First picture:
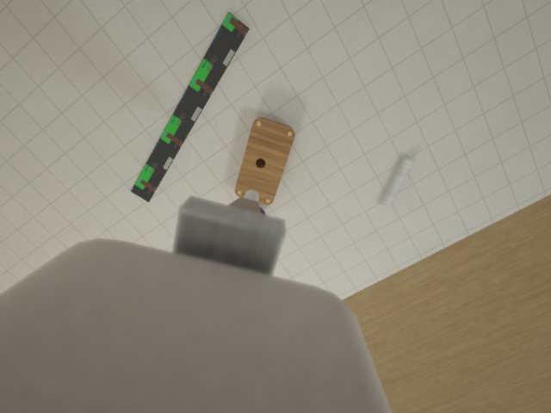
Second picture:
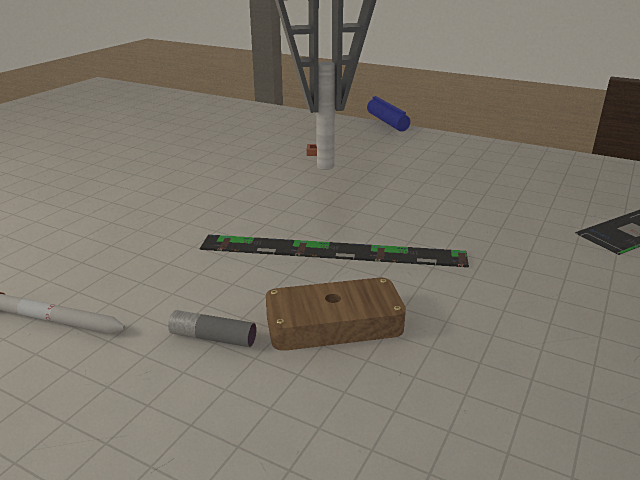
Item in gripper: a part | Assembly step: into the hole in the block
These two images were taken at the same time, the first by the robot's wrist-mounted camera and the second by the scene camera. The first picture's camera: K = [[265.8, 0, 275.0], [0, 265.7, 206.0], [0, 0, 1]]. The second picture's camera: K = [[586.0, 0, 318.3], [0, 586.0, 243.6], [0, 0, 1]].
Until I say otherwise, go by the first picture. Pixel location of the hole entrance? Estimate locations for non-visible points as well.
[260, 163]
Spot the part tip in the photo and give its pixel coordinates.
[252, 195]
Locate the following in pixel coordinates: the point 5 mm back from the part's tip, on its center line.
[251, 198]
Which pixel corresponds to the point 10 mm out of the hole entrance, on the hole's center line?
[259, 165]
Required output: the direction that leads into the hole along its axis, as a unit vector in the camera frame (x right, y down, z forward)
[0.00, -0.35, 0.94]
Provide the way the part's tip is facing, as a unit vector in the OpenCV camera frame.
[0.00, -0.35, 0.94]
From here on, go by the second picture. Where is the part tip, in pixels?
[325, 167]
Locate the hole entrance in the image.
[333, 298]
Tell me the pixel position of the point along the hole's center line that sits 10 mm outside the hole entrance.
[333, 284]
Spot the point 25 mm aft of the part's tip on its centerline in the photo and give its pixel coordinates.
[325, 121]
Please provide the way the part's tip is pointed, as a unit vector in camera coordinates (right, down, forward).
[0.00, 0.87, 0.49]
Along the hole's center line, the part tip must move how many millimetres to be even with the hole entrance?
85.4 mm
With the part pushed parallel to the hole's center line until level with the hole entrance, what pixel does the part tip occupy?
[325, 299]
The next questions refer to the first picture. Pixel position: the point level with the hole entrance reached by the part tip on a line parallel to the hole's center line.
[259, 168]
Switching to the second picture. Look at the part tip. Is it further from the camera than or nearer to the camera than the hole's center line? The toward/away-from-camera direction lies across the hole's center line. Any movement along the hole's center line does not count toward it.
nearer
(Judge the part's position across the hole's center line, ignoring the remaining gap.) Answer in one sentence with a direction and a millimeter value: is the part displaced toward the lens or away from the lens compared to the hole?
It is displaced 1.5 mm toward the lens.
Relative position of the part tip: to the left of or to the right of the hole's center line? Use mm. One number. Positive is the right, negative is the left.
-4.7
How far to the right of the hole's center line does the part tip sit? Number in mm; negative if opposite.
-4.7
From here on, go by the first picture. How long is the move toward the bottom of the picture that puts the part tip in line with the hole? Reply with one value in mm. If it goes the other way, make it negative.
-4.9
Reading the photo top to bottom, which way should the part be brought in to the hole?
Toward the top
